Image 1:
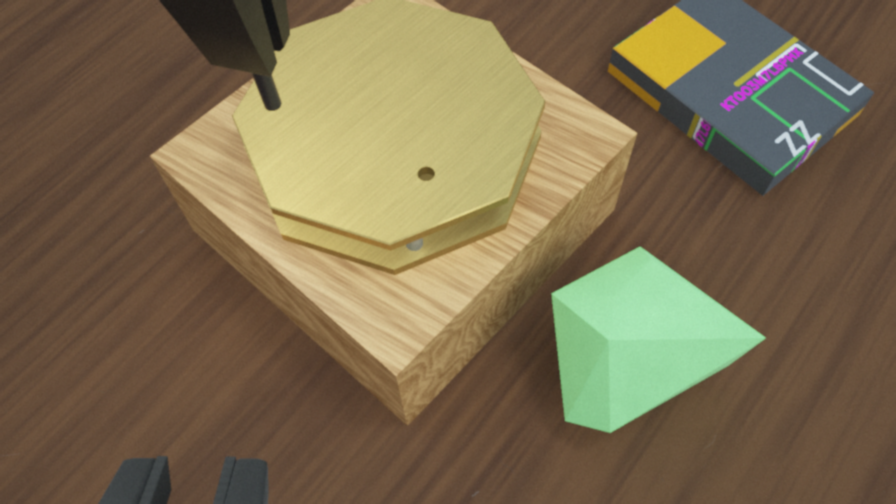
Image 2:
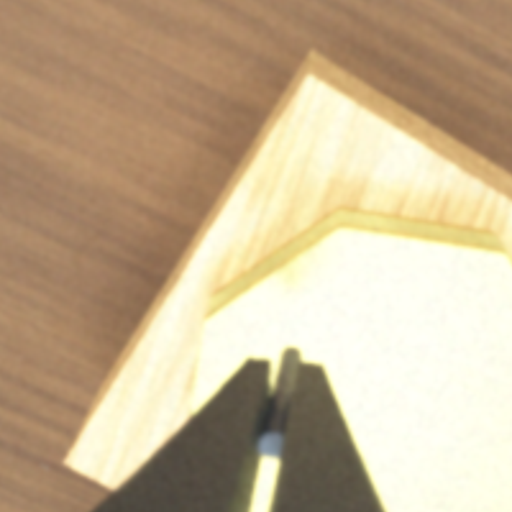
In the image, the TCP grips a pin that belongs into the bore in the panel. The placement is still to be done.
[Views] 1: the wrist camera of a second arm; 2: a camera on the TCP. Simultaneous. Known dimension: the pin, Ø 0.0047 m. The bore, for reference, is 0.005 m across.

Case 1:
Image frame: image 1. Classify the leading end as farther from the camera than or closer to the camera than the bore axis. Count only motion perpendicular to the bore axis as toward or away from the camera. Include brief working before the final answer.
Image 1: leading end at (272, 103), bore at (426, 173)
Image 2: leading end at (291, 356), bore at (290, 492)
Let g be the gap along the axis, d the offset away from image 1's camera, and s the offset to the right in image 1
s ≈ -36.9 mm
In image 1 it looks 21.5 mm out along the axis: 0.57 g + 0.81 d + 0.12 s = 21.5
In image 2 it looks -25.6 mm out along the axis: 0.49 g - 0.4 d + 0.78 s = -25.6
Solving: g = 20.7 mm, d = 17.4 mm
So: farther
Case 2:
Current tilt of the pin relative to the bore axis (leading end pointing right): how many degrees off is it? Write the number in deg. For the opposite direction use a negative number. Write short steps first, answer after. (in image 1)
Leading end at (272, 103)
10 mm back along its center line: (263, 79)
If it were straight, that would be at (264, 78)
The difference has a component of 0.8 px left
At about 3.98 px/mm, that's 0.8 / 3.98 = 0.2 mm
Its rear end leans asin(0.2 / 10) = 1° that way, so its leading end points right
So: +1
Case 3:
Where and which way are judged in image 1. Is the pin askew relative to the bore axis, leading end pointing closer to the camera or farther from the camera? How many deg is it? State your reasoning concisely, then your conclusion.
Leading end at (272, 103)
10 mm back along its center line: (263, 79)
If it were straight, that would be at (264, 78)
The difference has a component of 1.2 px closer to the camera
At about 2.97 px/mm, that's 1.2 / 2.97 = 0.4 mm
Its rear end leans asin(0.4 / 10) = 2° that way, so its leading end points farther from the camera
So: farther, 2 degrees
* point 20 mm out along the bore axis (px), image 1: (422, 129)
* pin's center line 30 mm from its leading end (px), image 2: (278, 423)
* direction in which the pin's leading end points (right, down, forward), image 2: [0.00, -0.23, 0.97]
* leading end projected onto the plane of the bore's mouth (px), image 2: (294, 319)
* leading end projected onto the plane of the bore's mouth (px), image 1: (288, 150)
